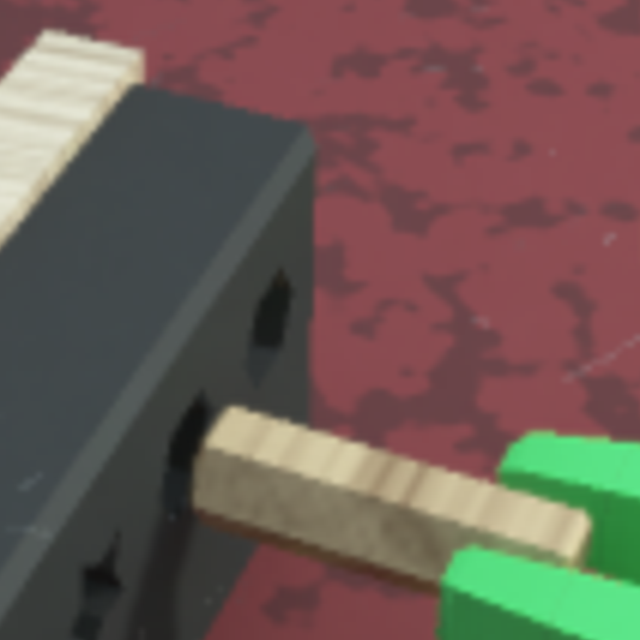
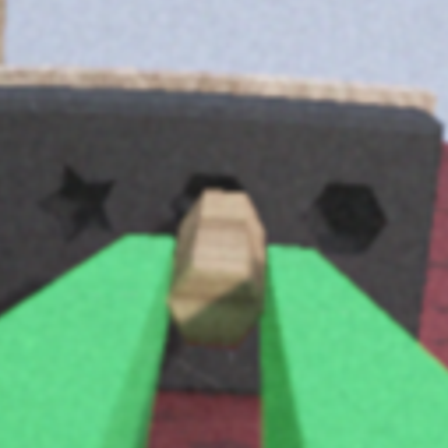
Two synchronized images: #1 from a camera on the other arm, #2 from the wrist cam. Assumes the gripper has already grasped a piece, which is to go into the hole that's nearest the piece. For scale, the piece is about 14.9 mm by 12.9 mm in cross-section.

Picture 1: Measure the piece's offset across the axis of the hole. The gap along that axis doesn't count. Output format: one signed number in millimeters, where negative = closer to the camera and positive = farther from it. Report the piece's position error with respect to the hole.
3
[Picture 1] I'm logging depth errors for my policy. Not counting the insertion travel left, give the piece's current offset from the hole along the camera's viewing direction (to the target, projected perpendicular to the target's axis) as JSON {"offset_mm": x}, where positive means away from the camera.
{"offset_mm": 3}
